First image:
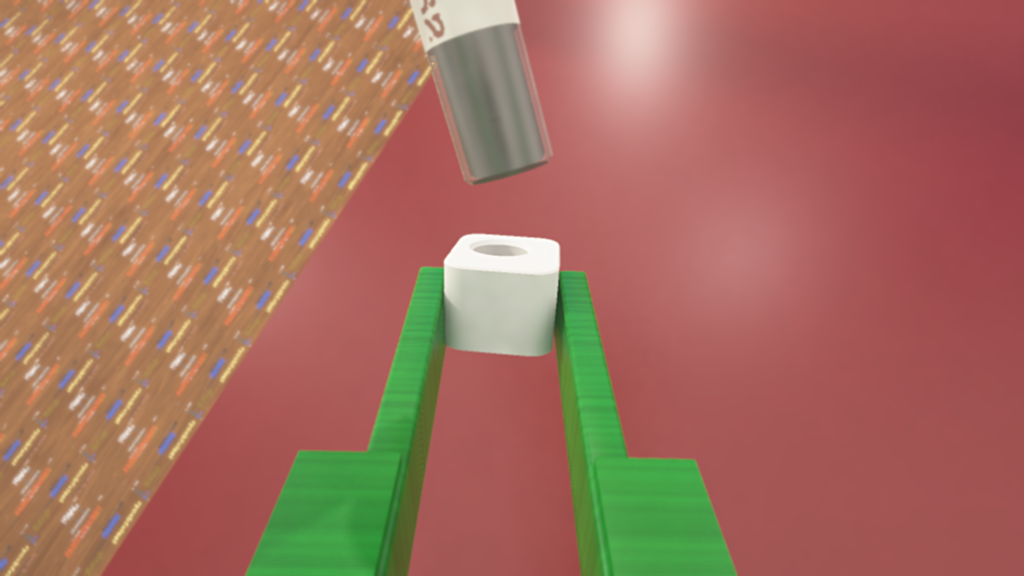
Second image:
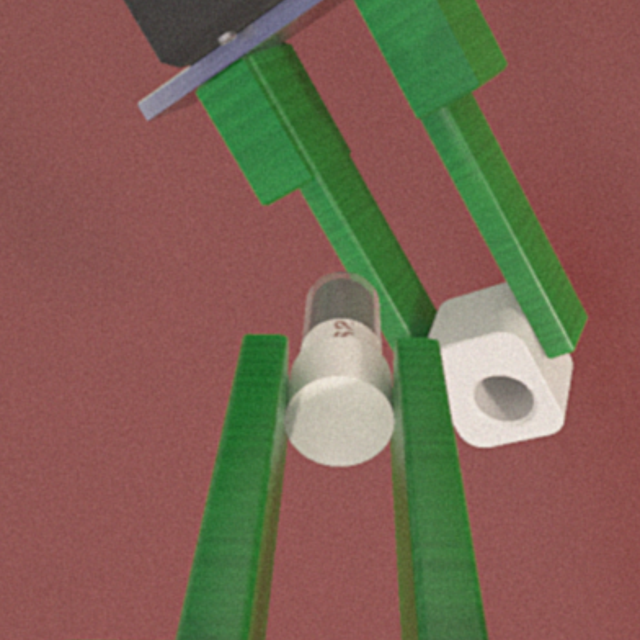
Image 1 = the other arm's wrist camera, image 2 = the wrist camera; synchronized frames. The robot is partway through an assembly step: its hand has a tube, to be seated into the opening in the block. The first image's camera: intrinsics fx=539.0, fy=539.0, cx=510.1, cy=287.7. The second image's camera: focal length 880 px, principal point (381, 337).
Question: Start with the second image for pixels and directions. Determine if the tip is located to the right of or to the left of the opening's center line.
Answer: Left

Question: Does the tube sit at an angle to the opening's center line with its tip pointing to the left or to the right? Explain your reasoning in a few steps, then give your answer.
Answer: Tip at (342, 302)
30 mm back along its center line: (340, 373)
If it were straight, that would be at (298, 388)
The difference has a component of 36.8 px to the right
At about 5.01 px/mm, that's 36.8 / 5.01 = 7.3 mm
Its rear end leans asin(7.3 / 30) = 14° that way, so its tip points to the left
=> Left

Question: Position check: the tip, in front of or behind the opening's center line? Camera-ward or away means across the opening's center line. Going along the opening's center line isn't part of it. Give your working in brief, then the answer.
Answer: The second image: tip at (342, 302), opening at (502, 401)
The first image: tip at (510, 172), opening at (500, 247)
Let g be the gap along the axis, d the offset away from the second image's camera, and s the offset to the right in the second image
s ≈ -45.8 mm
In the second image it looks -12.9 mm out along the axis: 0.68 g + 0.73 d + 0.1 s = -12.9
In the first image it looks 13.5 mm out along the axis: 0.97 g + 0.17 d + 0.19 s = 13.5
Solving: g = 29.7 mm, d = -39.1 mm
=> In front

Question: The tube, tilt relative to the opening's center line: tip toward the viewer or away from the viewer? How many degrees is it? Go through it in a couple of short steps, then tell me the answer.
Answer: If it were straight, the tube would be seen about 40° from end-on
It's seen about 28° from end-on
Its rear end leans 40 - 28 = 12° toward the viewer, so its tip points away from the viewer
=> Away, 12°
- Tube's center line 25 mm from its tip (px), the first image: (469, 26)
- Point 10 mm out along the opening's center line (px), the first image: (502, 215)
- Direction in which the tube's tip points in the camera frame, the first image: [0.27, 0.92, 0.28]
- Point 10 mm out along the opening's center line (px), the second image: (496, 426)
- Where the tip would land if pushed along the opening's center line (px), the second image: (378, 233)
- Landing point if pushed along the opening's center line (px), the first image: (502, 327)
